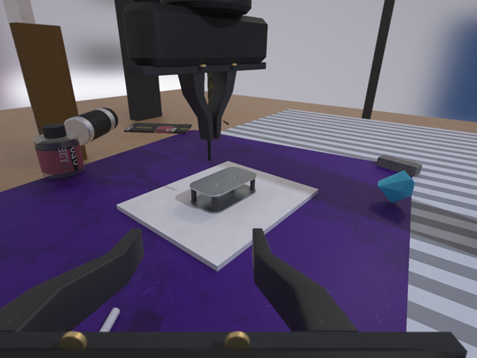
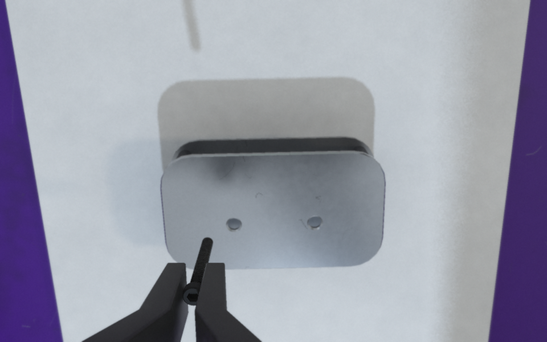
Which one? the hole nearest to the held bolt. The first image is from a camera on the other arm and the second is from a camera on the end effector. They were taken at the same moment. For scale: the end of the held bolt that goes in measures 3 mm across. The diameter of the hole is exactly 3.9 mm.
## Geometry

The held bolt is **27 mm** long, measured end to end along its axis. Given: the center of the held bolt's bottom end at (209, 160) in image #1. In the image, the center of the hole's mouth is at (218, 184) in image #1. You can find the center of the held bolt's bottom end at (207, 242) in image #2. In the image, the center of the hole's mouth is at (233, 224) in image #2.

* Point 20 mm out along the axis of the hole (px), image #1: (218, 164)
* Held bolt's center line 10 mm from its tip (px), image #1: (209, 149)
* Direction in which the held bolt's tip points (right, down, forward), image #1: [-0.01, 0.91, 0.41]
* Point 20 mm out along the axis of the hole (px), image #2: (229, 254)
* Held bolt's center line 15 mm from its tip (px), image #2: (200, 269)
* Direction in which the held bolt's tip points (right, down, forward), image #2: [0.00, -0.31, 0.95]
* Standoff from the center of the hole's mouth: 24.2 mm
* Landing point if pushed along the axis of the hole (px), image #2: (216, 207)
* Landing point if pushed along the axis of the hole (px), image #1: (210, 184)
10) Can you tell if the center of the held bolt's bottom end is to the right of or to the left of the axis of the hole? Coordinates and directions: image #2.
Left
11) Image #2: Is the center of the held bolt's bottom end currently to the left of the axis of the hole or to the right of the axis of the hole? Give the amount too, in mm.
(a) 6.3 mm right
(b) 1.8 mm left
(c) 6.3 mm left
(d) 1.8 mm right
c
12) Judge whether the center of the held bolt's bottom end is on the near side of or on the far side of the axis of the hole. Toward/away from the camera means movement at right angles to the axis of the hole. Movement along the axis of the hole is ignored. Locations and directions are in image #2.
Near side
